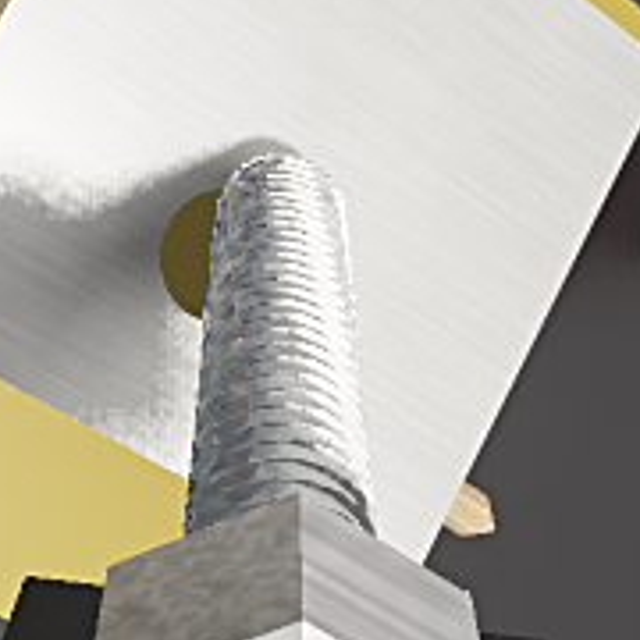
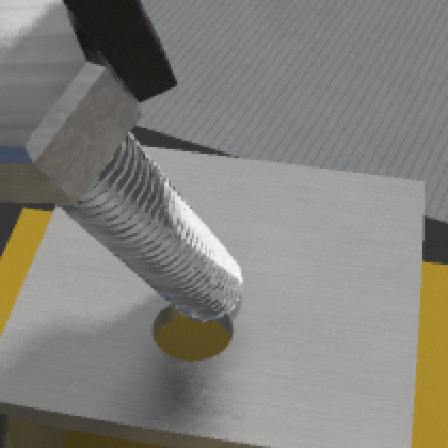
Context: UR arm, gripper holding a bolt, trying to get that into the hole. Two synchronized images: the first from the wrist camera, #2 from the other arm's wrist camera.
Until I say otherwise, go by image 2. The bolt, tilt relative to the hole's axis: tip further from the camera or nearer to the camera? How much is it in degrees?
further, 27.3 deg

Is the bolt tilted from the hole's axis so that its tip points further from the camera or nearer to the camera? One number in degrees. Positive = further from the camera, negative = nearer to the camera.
27.3

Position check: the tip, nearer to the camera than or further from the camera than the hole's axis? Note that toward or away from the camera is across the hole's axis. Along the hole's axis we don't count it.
further

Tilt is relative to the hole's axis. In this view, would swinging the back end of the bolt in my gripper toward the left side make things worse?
Yes

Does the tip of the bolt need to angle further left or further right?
Further left
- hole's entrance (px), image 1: (223, 256)
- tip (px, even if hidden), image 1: (280, 211)
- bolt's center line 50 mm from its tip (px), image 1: (280, 361)
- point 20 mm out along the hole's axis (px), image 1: (277, 267)
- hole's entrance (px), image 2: (192, 329)
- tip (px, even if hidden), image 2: (207, 286)
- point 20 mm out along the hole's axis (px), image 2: (193, 276)
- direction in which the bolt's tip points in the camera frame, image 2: [0.31, 0.35, 0.89]
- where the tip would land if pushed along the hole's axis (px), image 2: (206, 304)
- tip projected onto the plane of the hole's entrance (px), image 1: (261, 209)

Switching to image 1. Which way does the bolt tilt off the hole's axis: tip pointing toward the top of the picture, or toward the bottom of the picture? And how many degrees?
up, 22.4 deg

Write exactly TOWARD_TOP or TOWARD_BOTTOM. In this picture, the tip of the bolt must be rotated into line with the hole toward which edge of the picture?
TOWARD_BOTTOM
